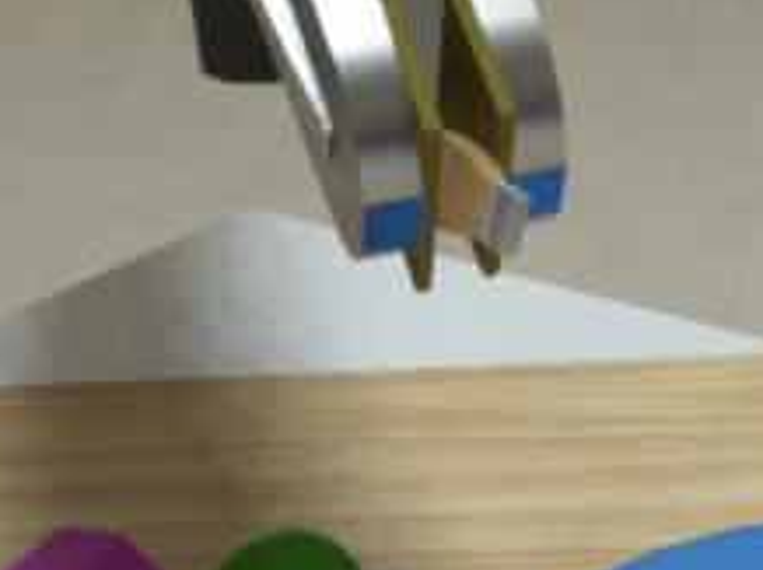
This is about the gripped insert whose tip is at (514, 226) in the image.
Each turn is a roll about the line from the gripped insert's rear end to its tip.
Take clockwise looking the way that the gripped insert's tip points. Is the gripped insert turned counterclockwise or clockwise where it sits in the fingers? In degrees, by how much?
22° counterclockwise
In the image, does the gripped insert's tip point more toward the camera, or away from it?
Toward
